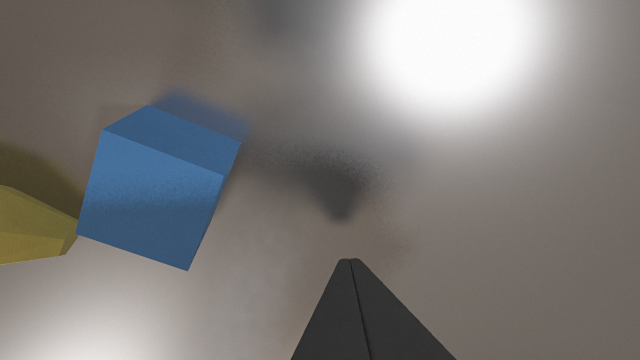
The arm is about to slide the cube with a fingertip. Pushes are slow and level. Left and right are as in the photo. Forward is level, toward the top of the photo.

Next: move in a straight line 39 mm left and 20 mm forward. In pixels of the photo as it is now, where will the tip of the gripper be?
(203, 200)

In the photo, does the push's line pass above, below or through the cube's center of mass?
Through it

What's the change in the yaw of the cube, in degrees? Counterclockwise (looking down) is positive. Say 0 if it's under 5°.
0

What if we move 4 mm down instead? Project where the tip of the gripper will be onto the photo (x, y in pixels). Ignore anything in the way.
(347, 255)

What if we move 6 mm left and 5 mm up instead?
(330, 272)
